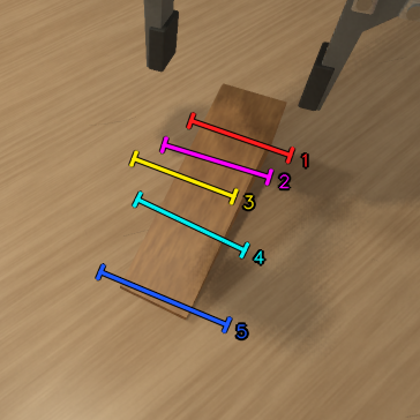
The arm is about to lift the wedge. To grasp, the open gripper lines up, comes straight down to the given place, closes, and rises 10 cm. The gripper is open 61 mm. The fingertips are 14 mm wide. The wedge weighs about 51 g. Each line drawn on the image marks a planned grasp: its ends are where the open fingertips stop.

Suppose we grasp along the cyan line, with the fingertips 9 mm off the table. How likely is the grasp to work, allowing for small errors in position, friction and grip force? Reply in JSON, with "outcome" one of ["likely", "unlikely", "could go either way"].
{"outcome": "likely"}
